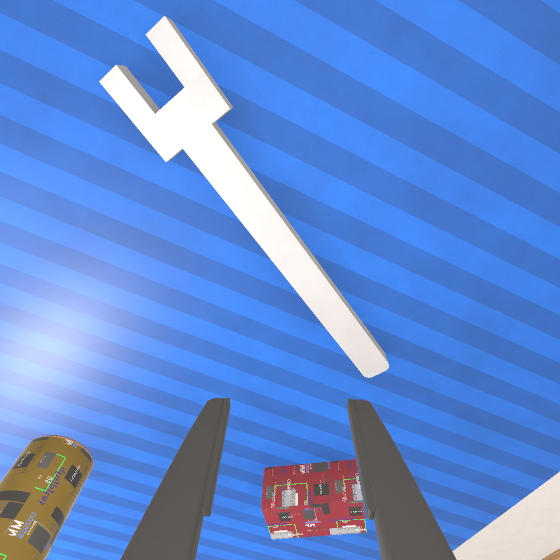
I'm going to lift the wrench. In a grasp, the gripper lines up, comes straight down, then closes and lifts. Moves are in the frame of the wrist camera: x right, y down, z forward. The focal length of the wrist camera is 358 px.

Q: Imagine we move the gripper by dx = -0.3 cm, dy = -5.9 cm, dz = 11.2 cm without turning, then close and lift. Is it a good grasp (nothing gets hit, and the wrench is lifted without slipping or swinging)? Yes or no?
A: No

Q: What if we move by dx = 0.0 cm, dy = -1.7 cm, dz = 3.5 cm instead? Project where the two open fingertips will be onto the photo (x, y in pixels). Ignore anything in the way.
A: (240, 341) and (333, 342)

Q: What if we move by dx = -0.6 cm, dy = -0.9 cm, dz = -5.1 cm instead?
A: (175, 435) and (361, 437)

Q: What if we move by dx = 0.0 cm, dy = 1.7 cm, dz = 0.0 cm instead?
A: (230, 446) and (347, 447)

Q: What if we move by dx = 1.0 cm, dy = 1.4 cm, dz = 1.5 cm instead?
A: (258, 421) and (364, 422)

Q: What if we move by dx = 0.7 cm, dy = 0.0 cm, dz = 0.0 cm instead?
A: (247, 401) and (364, 402)

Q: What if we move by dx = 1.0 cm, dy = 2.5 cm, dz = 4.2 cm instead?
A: (261, 422) and (351, 423)

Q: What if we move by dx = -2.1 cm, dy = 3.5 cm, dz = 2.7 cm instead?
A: (194, 457) and (291, 458)
